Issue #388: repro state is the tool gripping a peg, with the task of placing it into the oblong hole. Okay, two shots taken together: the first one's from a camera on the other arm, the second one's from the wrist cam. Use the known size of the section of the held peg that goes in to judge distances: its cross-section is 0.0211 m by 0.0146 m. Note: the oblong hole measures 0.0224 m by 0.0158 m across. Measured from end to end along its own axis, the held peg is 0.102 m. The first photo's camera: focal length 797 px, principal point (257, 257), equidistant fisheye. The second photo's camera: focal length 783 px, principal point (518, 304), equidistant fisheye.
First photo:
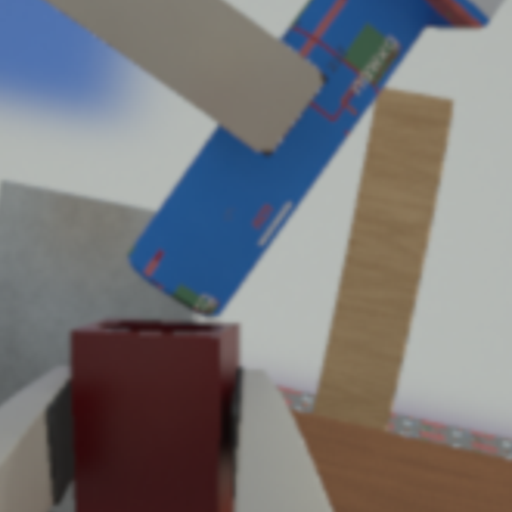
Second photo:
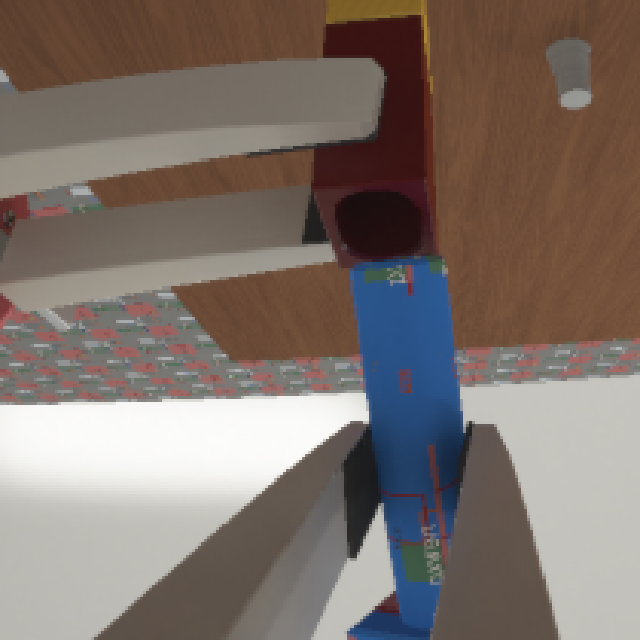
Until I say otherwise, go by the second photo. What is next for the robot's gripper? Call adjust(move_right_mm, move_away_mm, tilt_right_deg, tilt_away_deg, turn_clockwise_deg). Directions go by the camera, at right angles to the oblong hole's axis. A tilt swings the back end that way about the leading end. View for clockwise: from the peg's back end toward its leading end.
adjust(-3.5, -0.8, -6, -34, 26)

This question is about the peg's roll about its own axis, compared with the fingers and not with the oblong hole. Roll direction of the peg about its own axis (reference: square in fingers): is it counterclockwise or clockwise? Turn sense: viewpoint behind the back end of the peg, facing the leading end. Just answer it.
counterclockwise
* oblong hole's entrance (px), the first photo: (159, 326)
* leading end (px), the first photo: (170, 289)
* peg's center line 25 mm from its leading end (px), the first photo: (247, 180)
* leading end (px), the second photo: (398, 258)
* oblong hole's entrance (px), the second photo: (379, 228)
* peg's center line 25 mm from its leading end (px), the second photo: (413, 389)
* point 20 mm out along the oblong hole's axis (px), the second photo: (379, 320)
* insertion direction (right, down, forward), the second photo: [-0.10, -0.87, 0.49]
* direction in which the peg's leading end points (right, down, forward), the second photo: [-0.10, -0.99, -0.10]
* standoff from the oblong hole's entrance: 7 mm
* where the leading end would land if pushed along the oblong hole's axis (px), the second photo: (397, 230)
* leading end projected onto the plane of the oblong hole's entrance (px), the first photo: (170, 324)

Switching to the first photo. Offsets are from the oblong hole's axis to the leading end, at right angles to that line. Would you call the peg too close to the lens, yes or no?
No
